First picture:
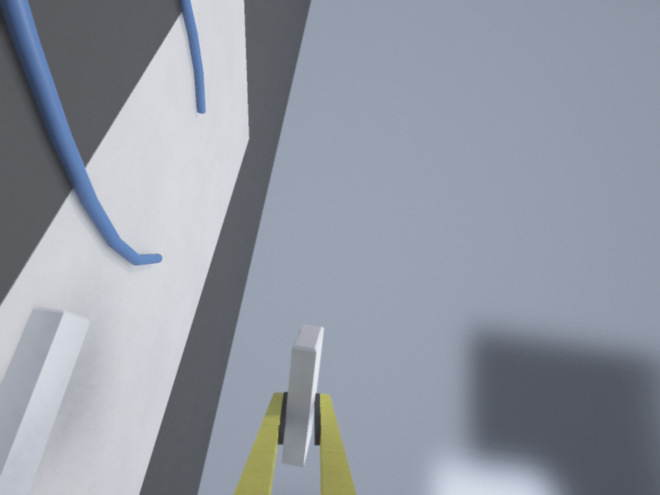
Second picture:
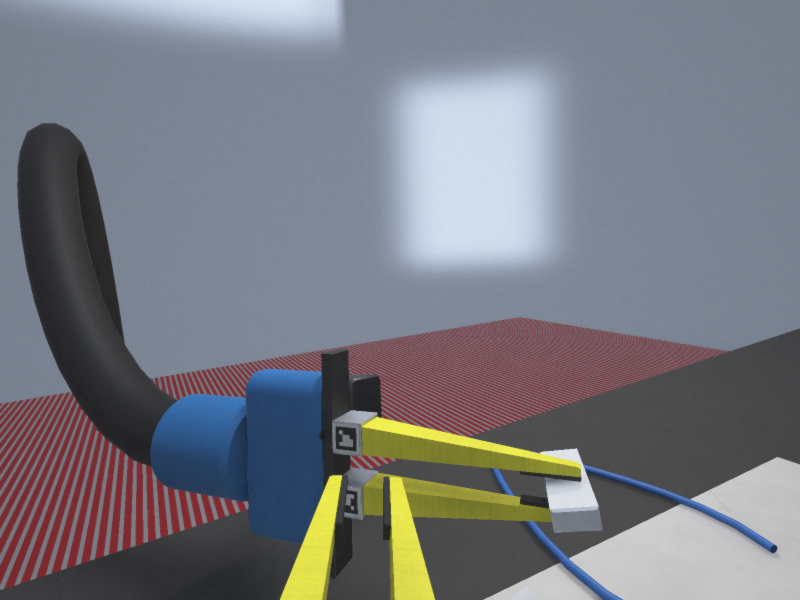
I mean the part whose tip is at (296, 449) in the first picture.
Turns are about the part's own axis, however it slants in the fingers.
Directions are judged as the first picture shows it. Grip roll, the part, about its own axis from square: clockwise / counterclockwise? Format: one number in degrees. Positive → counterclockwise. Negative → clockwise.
-10
